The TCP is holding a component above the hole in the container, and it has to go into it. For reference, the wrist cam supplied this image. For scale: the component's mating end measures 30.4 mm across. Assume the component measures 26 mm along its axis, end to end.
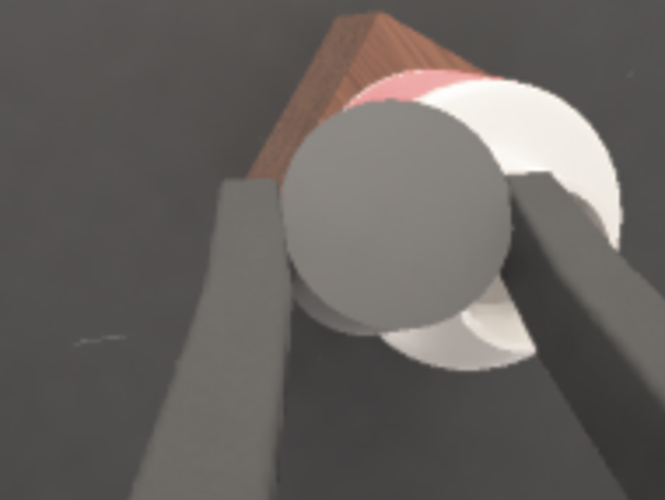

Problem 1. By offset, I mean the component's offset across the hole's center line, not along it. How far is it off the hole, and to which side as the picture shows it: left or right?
36 mm to the left
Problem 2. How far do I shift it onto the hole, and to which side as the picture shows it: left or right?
36 mm to the right
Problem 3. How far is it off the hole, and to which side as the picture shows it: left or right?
36 mm to the left
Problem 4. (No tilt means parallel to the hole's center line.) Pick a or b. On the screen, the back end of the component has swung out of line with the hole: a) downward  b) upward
b
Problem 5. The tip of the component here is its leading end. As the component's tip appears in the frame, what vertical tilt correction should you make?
Tip tilted up
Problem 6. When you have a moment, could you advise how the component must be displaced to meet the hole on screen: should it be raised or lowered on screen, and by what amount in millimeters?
Lowered, 9 mm
